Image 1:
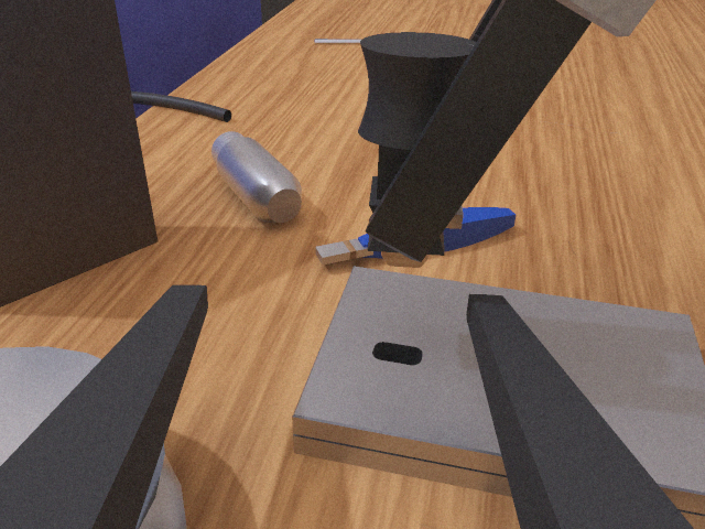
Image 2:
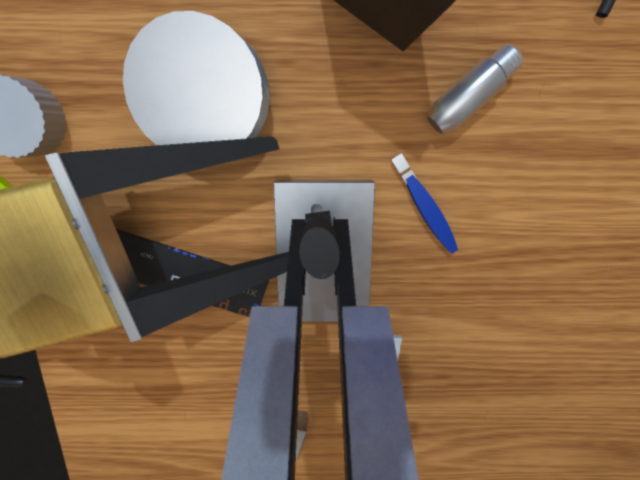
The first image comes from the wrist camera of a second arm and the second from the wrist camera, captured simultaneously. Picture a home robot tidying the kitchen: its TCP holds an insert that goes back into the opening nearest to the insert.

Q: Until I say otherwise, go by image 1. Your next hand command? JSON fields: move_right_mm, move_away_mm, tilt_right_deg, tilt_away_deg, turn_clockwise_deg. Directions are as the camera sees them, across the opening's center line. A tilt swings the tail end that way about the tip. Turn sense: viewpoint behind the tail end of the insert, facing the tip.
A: {"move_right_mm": 0.0, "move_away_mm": -1.7, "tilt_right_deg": 0, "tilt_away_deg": 0, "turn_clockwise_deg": 8}
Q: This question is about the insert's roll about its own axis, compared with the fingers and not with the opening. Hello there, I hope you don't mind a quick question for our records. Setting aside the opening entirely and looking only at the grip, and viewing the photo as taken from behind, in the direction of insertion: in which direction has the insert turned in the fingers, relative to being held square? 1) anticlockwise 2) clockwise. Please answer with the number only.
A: 1
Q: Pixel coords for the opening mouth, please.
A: [397, 353]
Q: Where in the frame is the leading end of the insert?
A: [404, 261]
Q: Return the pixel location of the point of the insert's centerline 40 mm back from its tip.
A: [417, 83]
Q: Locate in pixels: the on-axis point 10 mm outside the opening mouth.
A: [399, 321]
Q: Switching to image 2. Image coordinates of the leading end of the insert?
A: [319, 224]
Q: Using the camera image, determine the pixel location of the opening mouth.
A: [316, 213]
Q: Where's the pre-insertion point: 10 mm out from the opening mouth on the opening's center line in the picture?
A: [316, 217]
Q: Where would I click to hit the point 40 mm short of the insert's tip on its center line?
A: [319, 248]
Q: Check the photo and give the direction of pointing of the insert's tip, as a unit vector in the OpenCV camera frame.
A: [0.00, -0.29, 0.96]
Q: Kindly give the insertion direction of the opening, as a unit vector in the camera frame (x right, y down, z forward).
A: [0.00, -0.29, 0.96]
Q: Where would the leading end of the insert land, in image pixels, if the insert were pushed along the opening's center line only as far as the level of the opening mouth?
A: [319, 213]
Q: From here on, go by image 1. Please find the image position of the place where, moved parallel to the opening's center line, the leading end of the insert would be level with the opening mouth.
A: [398, 348]
